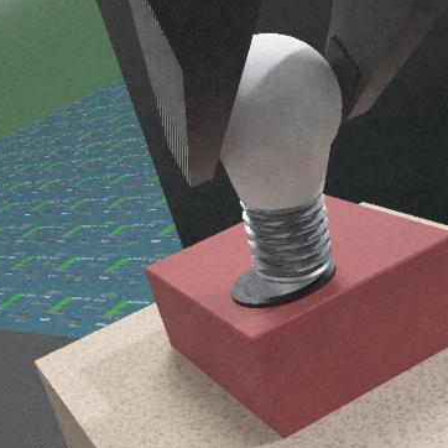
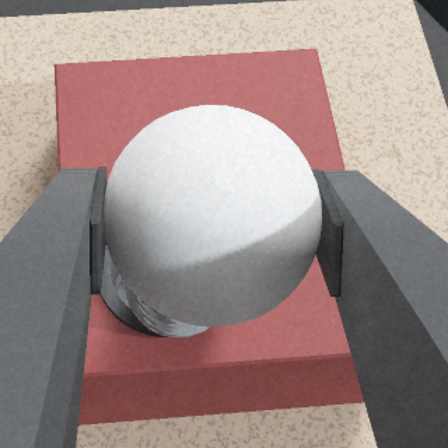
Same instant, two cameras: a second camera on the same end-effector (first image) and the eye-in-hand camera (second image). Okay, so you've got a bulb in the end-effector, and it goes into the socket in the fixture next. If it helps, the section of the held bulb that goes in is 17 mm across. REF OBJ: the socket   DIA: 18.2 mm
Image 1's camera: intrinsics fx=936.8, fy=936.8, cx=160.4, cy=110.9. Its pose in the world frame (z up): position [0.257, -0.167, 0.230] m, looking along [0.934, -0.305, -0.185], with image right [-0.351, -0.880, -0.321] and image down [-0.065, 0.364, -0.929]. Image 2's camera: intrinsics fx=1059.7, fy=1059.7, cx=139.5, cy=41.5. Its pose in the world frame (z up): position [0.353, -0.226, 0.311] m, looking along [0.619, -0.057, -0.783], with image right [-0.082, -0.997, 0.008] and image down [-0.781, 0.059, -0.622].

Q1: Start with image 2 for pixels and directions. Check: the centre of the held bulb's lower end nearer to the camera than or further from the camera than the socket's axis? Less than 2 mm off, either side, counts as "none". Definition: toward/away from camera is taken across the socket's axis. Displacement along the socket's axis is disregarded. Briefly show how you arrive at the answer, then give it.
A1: Image 2: leading end at (175,286), socket at (165,267)
Image 1: leading end at (292,264), socket at (282,276)
Let g be the gap along the axis, d the offset away from image 2's camera, and s the offset to the right in image 2
s ≈ 1.8 mm
In image 2 it looks -2.7 mm out along the axis: 0.45 g + 0.9 d - 0.01 s = -2.7
In image 1 it looks 1.8 mm out along the axis: 0.92 g + 0.37 d + 0.08 s = 1.8
Solving: g = 3.8 mm, d = -4.9 mm
=> nearer
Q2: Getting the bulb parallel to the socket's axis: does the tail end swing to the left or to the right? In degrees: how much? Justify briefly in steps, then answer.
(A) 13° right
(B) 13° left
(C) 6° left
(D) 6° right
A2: Leading end at (175,286)
30 mm back along its center line: (205,226)
If it were straight, that would be at (183,188)
The difference has a component of 24.1 px to the right
At about 7.48 px/mm, that's 24.1 / 7.48 = 3.2 mm
Its tail end leans asin(3.2 / 30) = 6° that way, so its leading end points to the left
=> C
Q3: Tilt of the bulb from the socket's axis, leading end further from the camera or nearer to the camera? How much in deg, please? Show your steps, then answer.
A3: Leading end at (175,286)
30 mm back along its center line: (205,226)
If it were straight, that would be at (183,188)
The difference has a component of 33.9 px nearer to the camera
At about 6.56 px/mm, that's 33.9 / 6.56 = 5.2 mm
Its tail end leans asin(5.2 / 30) = 10° that way, so its leading end points further from the camera
=> 10° further
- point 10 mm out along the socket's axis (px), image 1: (267,234)
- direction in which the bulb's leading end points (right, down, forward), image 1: [0.18, 0.93, 0.33]
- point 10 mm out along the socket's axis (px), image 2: (167,238)
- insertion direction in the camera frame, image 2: [-0.01, 0.62, 0.78]
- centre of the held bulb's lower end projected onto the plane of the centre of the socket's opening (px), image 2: (175,296)
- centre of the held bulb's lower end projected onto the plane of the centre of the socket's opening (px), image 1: (297,280)
